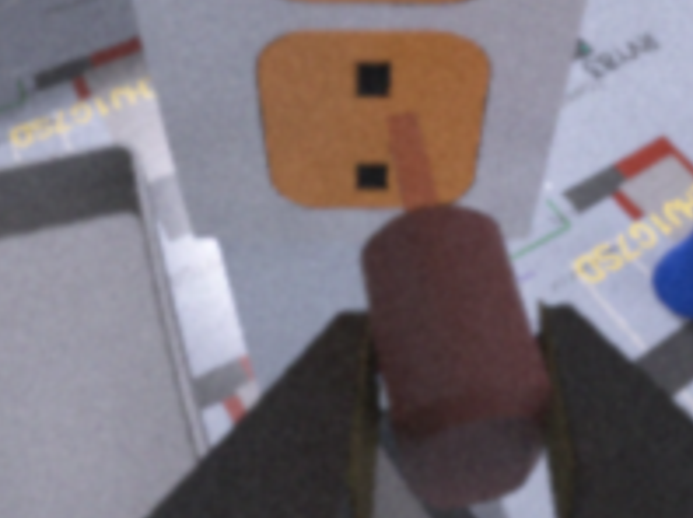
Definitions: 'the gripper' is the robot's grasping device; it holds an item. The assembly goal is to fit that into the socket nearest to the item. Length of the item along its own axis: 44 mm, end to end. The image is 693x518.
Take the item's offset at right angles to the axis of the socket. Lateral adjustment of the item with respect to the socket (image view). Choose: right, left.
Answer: Left
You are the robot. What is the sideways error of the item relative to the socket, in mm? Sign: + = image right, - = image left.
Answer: +4.8 mm
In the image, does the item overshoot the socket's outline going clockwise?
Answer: No.
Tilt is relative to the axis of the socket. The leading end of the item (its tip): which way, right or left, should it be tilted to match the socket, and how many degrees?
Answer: Right, 8°
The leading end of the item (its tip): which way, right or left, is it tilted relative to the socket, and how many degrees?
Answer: Left, 8°
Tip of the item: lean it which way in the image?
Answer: Right
